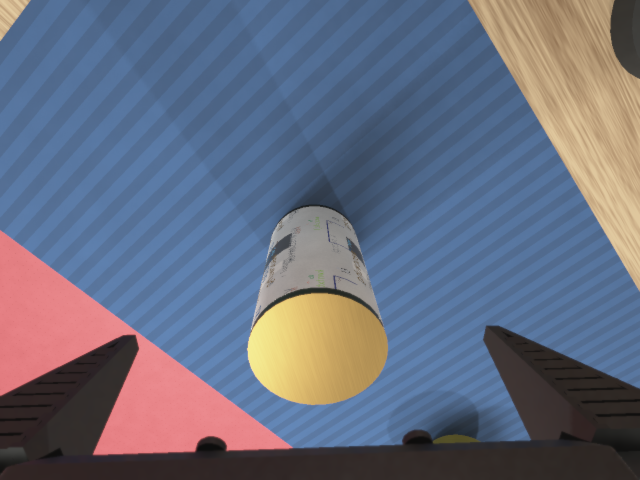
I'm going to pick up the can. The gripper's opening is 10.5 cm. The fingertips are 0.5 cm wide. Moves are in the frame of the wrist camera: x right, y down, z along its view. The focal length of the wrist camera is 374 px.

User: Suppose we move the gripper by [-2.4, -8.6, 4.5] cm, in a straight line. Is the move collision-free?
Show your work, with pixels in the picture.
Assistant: Path of the gripper's tip: [312, 337] to [257, 105]
Height above the table: 17.0 cm to 9.3 cm
Nothing is in the way.
Answer: Yes

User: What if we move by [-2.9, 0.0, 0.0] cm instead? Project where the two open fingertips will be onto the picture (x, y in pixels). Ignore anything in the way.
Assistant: [39, 341] and [388, 332]

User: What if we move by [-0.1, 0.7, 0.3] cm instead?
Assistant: [137, 362] and [476, 352]
